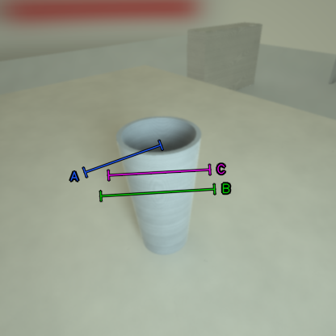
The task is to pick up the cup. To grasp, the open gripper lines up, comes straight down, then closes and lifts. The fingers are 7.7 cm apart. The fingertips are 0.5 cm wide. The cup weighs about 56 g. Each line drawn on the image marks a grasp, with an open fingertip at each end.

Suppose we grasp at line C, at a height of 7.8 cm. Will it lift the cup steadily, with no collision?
Yes
